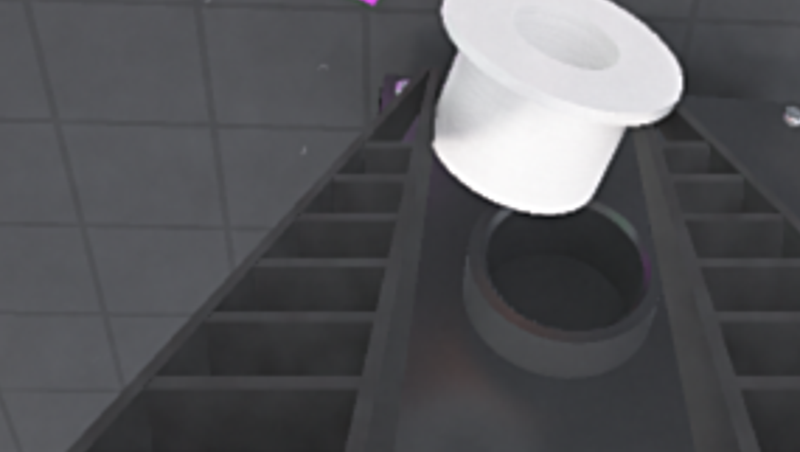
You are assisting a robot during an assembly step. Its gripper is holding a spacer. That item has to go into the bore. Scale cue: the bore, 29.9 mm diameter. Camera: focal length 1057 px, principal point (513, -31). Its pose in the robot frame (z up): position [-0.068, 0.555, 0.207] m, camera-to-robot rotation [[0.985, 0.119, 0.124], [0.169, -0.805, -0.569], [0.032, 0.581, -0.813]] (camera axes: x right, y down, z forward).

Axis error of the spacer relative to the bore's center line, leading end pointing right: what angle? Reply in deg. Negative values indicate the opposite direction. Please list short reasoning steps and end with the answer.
Leading end at (513, 151)
20 mm back along its center line: (559, 49)
If it were straight, that would be at (530, 56)
The difference has a component of 26.8 px right
At about 6.62 px/mm, that's 26.8 / 6.62 = 4.0 mm
Its tail end leans asin(4.0 / 20) = 12° that way, so its leading end points left
So: -12
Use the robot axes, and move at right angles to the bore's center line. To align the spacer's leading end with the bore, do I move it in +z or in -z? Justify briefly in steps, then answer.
Move right ≈ 12.4 mm, along [0.98, 0.05, 0.20]
Move away from the camera ≈ 10.5 mm, along [0.20, 0.01, -0.98]
z: 12.4 × 0.2 + 10.5 × -0.98 = -7.8 mm
So: -z
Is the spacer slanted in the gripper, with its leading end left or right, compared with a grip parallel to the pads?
Left
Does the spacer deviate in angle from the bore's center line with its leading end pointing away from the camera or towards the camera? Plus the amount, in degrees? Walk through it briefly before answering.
If it were straight, the spacer would be seen about 45° from end-on
It's seen about 57° from end-on
Its tail end leans 57 - 45 = 12° away from the camera, so its leading end points towards the camera
So: 12° towards
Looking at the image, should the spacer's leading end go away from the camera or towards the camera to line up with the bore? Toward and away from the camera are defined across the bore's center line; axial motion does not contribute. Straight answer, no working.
Away
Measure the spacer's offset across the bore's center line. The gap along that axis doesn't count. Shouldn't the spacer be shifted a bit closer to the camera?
No
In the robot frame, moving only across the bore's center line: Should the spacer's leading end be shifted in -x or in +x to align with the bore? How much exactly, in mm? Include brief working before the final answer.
Move right ≈ 12.4 mm, along [0.98, 0.05, 0.20]
Move away from the camera ≈ 10.5 mm, along [0.20, 0.01, -0.98]
x: 12.4 × 0.98 + 10.5 × 0.2 = 14.3 mm
So: 14.3 mm +x
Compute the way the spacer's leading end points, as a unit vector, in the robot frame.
[-0.19, -0.97, 0.15]
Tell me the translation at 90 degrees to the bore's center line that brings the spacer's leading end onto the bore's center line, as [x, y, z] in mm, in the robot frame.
[14.3, 0.7, -7.8]
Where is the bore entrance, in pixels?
(566, 257)
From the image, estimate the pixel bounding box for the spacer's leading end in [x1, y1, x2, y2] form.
[430, 97, 595, 212]
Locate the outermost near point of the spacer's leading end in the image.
(504, 204)
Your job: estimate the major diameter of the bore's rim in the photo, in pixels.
161
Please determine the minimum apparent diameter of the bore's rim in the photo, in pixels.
125
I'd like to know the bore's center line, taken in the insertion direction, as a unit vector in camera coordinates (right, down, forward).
[-0.12, 0.81, 0.57]
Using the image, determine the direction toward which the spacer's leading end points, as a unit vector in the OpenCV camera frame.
[-0.35, 0.85, 0.40]
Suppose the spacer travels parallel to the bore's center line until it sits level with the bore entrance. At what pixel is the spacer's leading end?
(490, 288)
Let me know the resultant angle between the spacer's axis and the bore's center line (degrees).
16
